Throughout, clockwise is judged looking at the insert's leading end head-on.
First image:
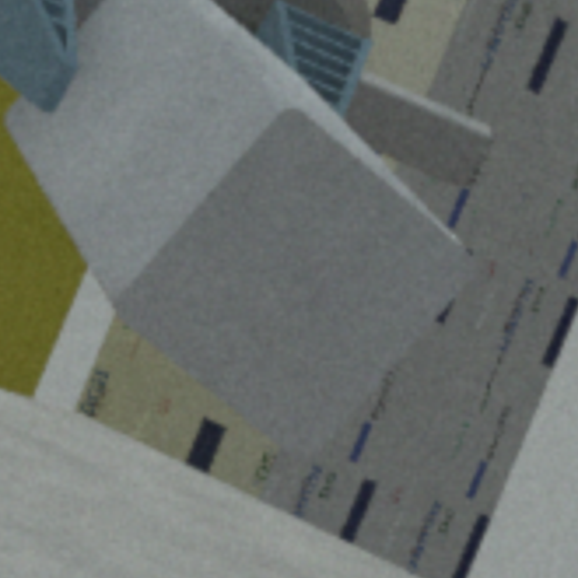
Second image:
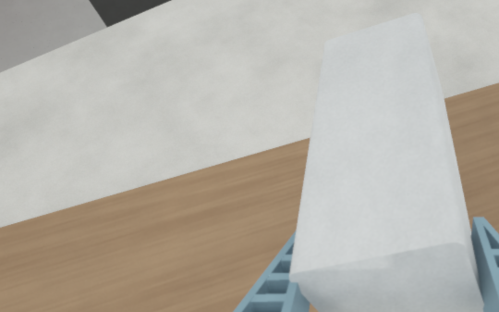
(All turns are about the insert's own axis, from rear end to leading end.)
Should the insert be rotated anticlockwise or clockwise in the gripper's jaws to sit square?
Anticlockwise
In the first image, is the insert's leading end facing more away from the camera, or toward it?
Toward
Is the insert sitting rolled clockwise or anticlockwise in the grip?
Clockwise
